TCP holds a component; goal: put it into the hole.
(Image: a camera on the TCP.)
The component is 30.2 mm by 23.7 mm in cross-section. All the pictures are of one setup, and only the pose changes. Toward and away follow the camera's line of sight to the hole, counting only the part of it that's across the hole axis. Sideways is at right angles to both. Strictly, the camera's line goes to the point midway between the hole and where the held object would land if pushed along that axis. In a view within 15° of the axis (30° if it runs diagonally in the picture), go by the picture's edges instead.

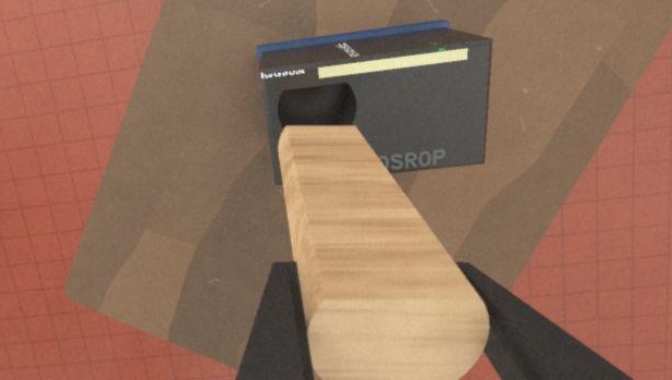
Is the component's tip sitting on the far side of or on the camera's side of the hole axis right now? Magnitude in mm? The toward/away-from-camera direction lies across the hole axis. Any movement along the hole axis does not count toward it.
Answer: far side, 7 mm

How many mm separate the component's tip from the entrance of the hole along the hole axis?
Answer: 22 mm

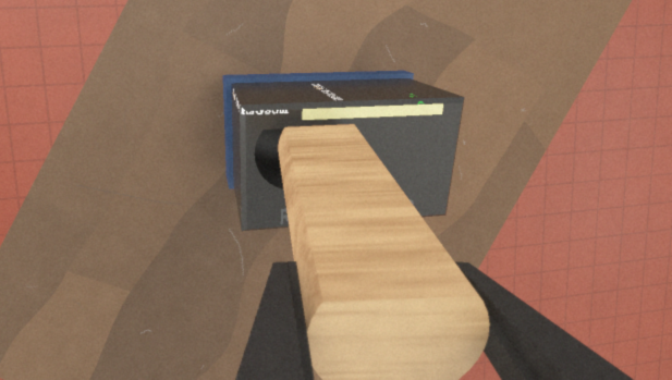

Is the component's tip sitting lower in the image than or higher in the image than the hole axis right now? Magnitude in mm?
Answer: higher, 5 mm

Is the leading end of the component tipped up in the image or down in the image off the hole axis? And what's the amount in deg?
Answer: up, 3°

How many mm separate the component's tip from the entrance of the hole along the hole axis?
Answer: 9 mm

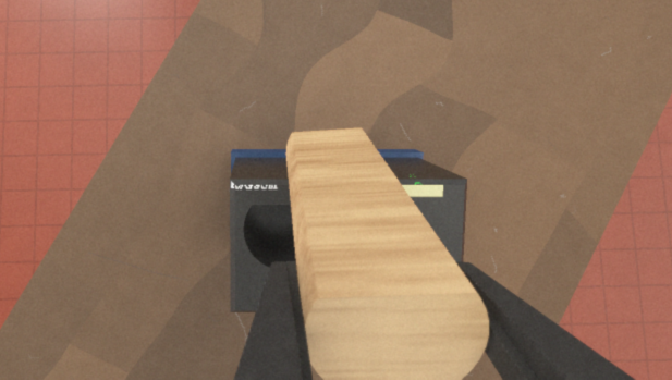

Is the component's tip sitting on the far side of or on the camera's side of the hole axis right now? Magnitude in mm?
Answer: camera's side, 21 mm

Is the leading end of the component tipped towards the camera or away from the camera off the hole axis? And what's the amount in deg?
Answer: towards, 10°

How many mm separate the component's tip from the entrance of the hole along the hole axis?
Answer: 4 mm

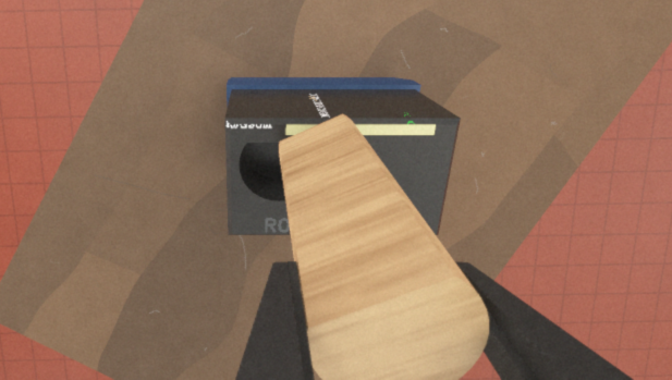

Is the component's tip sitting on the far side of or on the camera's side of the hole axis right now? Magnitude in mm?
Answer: camera's side, 8 mm

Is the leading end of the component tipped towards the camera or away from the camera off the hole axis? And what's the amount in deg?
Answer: 0°

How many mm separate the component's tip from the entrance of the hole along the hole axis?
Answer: 9 mm

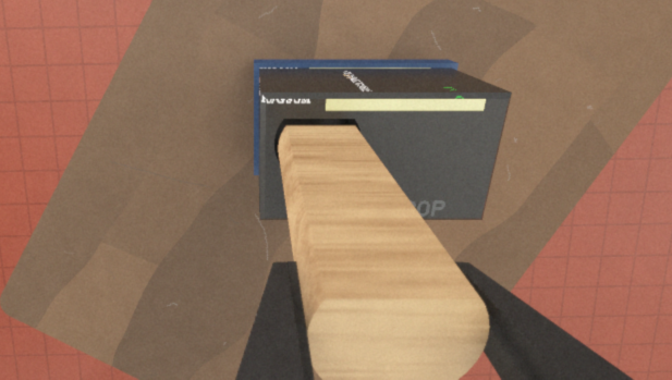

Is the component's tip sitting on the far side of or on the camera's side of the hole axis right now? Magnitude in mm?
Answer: 0 mm

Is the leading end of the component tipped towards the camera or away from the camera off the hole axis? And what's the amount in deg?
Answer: 0°

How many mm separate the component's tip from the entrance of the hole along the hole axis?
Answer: 4 mm

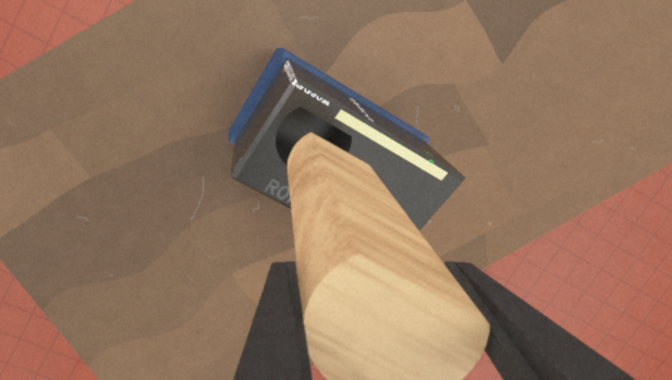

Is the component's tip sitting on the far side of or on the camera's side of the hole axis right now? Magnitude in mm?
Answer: far side, 2 mm

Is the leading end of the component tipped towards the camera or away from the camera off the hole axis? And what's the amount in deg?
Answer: away, 8°

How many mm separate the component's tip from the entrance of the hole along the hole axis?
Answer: 23 mm

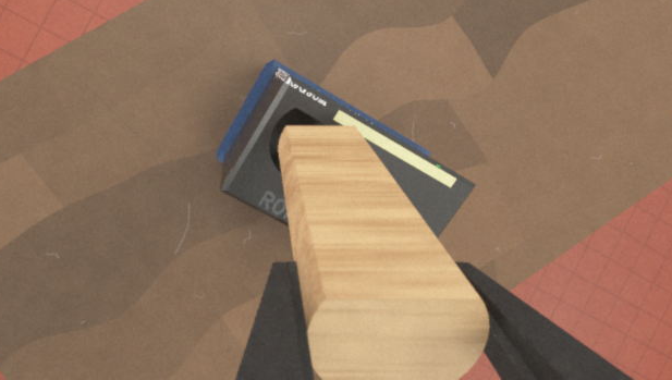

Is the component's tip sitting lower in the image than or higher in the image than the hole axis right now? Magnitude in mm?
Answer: higher, 2 mm

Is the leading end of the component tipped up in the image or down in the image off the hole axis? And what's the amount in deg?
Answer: up, 8°

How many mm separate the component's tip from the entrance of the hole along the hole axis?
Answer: 10 mm

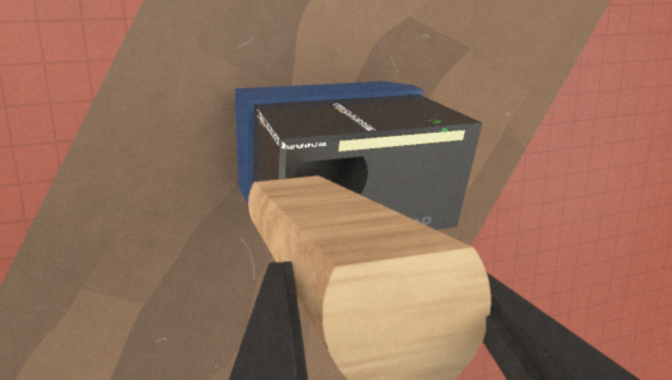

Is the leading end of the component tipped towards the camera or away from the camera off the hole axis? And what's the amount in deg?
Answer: away, 19°

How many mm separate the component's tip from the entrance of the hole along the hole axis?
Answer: 8 mm
